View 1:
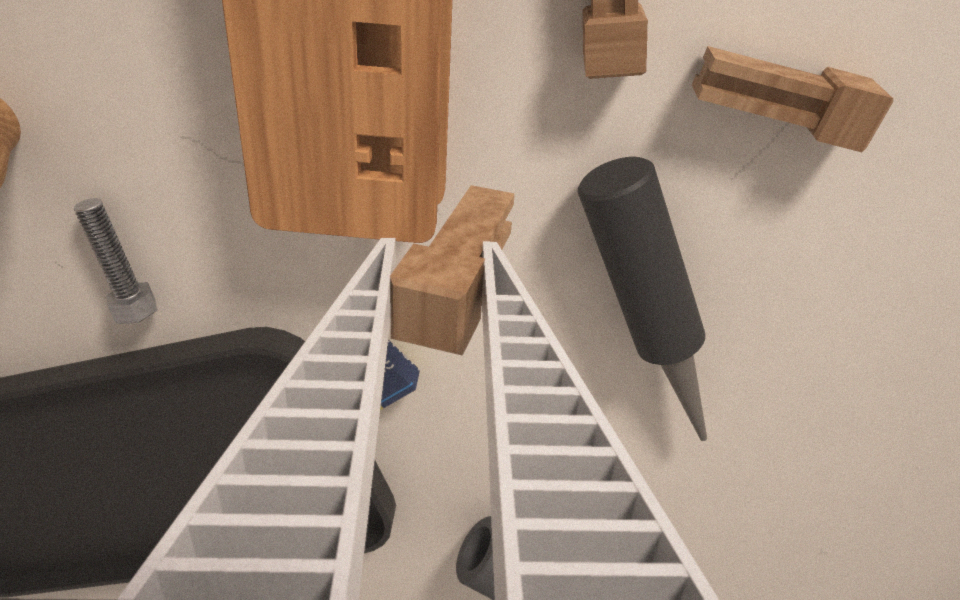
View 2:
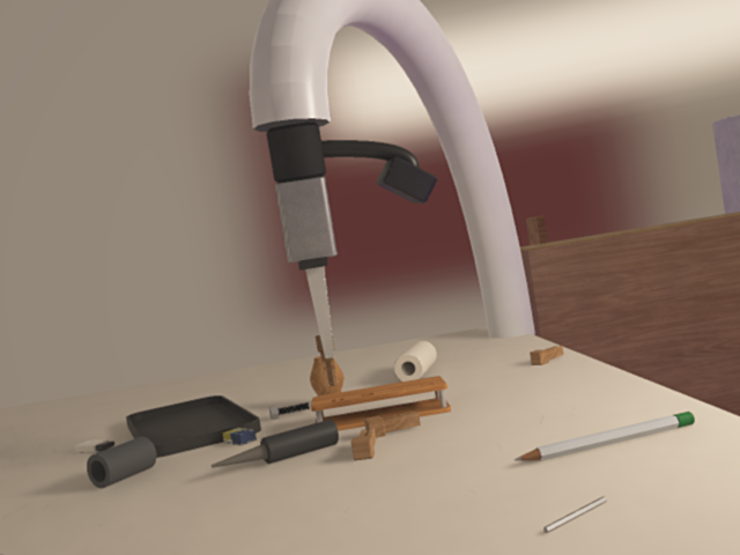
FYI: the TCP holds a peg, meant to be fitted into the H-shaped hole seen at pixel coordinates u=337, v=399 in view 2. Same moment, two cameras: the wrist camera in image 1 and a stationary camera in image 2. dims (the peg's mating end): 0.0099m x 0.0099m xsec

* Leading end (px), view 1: (491, 209)
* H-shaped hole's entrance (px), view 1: (379, 158)
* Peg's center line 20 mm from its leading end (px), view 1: (464, 254)
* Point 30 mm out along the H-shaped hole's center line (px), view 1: (352, 219)
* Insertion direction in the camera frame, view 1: [0.07, -0.57, 0.82]
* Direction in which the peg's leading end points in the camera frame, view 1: [0.28, -0.55, 0.79]
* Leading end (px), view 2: (332, 386)
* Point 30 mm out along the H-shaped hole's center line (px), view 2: (331, 365)
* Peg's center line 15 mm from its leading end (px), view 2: (329, 368)
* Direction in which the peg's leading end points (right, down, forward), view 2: [0.17, 0.97, -0.17]
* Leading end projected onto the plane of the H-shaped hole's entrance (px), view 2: (335, 406)
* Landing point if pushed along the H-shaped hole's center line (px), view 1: (495, 175)

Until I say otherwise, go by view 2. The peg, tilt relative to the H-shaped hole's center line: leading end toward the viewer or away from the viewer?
Toward

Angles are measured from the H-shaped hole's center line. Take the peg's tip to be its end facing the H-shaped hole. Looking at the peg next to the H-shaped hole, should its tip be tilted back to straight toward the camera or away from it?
Its tip should be tilted back away from the camera.

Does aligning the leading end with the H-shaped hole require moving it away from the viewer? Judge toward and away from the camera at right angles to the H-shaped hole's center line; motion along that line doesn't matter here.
Yes

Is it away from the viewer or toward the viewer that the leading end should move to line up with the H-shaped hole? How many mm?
Away, 28.0 mm

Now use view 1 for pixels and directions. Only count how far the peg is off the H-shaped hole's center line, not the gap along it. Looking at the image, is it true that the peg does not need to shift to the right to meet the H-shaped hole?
Yes
